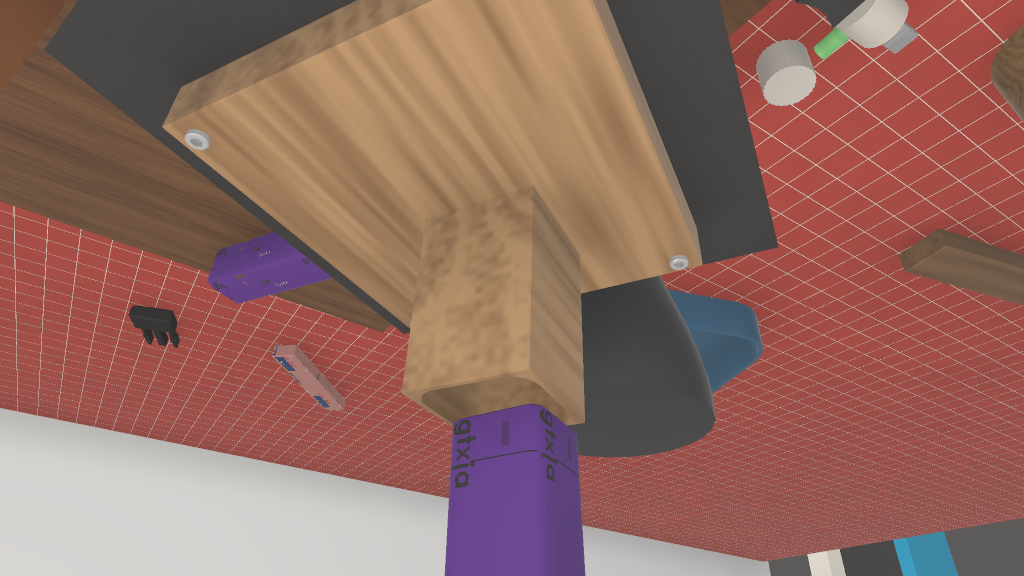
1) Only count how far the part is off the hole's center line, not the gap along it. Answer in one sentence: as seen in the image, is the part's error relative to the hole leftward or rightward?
Its error is rightward.
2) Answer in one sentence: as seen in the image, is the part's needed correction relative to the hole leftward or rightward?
Its needed correction is leftward.
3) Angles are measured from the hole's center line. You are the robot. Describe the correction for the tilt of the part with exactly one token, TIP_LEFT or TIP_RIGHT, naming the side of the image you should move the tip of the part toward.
TIP_RIGHT
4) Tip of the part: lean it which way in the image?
Right
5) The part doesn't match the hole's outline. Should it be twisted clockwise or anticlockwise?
clockwise
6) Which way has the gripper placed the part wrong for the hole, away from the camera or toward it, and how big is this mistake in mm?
Away from the camera, 8 mm.
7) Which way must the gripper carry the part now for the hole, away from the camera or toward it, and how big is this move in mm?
Toward the camera, 8 mm.
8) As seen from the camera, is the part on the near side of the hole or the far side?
far
